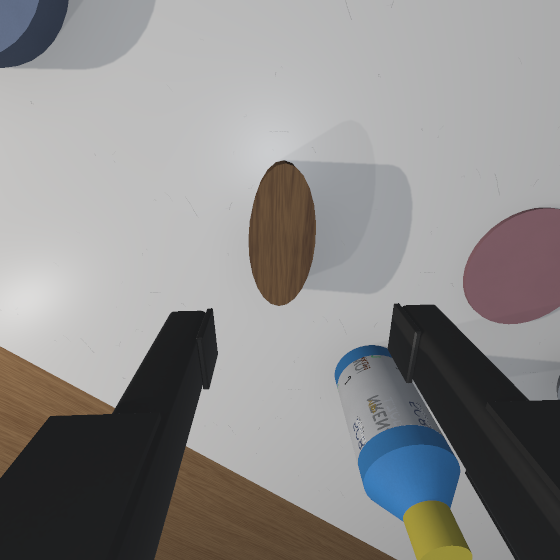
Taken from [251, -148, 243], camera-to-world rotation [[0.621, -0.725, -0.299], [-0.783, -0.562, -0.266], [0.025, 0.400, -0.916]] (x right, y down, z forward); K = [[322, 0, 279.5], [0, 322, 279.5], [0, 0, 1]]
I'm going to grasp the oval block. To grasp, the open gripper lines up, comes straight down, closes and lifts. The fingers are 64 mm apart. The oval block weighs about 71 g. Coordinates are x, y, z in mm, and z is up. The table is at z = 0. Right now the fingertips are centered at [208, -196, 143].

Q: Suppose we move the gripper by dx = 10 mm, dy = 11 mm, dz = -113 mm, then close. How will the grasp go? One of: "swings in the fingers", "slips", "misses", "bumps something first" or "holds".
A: holds
